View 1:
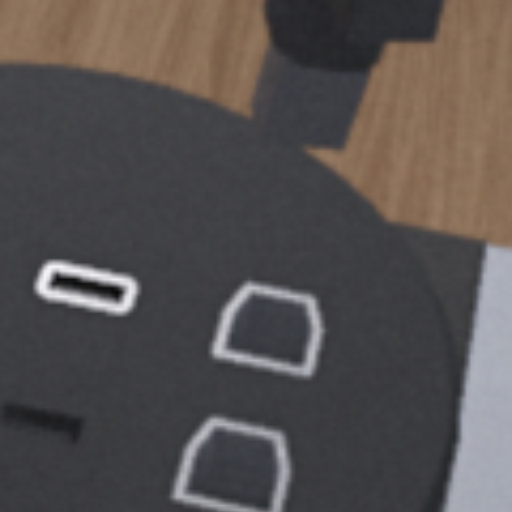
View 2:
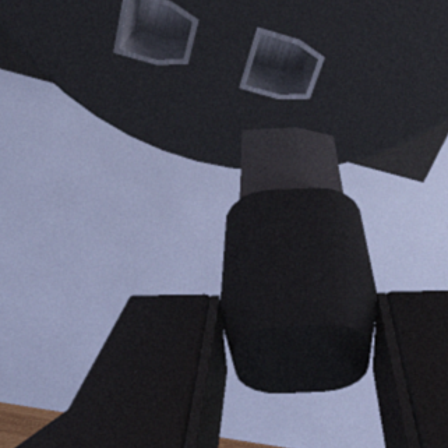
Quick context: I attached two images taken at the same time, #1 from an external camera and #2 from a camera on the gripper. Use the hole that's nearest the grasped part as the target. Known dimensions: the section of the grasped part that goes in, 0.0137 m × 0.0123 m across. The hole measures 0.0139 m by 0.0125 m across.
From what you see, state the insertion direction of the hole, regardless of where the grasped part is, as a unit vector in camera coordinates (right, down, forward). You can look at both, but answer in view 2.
[-0.02, -0.47, 0.88]

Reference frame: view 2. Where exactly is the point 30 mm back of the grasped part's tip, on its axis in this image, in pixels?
(299, 324)

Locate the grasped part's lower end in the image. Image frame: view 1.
(292, 116)

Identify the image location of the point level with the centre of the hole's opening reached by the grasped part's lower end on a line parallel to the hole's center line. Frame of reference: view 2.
(284, 63)

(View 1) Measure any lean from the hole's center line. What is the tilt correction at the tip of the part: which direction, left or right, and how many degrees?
Right, 8°

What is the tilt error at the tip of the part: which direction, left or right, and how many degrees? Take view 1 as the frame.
Left, 8°

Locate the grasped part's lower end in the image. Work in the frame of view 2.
(288, 159)

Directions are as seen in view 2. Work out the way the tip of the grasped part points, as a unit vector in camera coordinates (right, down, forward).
[-0.03, -0.60, 0.80]

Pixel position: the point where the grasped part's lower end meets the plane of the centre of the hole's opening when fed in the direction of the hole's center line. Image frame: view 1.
(263, 326)

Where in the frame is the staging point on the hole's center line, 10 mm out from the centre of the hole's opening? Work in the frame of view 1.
(277, 281)

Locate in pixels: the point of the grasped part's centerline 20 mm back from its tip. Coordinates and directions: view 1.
(329, 5)

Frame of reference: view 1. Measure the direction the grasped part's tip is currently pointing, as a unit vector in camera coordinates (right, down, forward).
[-0.16, 0.79, 0.59]

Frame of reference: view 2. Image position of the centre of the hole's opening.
(282, 68)

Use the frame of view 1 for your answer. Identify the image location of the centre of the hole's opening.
(271, 327)

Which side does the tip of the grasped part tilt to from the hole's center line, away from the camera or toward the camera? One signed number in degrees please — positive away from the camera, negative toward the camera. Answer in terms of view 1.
-3

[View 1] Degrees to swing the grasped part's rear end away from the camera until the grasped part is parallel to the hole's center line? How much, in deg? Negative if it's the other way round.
-3

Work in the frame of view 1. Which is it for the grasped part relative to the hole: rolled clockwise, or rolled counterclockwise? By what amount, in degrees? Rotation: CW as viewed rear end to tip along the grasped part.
Counterclockwise, 19 deg
